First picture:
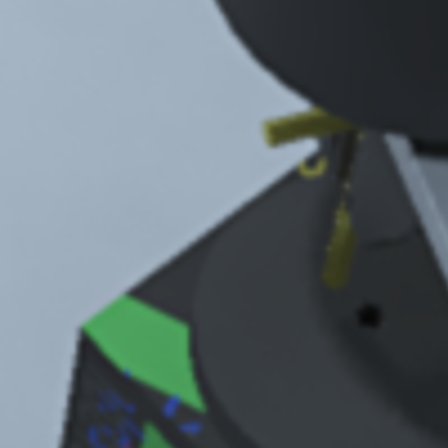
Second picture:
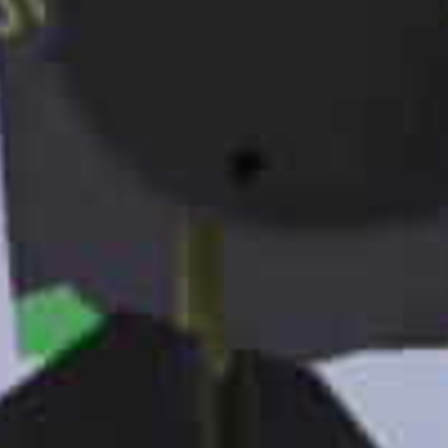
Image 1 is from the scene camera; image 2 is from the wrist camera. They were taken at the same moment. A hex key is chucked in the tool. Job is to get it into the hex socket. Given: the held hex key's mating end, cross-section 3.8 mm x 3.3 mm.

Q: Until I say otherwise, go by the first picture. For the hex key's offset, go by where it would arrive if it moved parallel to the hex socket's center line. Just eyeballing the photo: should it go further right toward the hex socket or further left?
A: It should go further right.
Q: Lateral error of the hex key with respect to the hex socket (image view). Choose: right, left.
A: Left
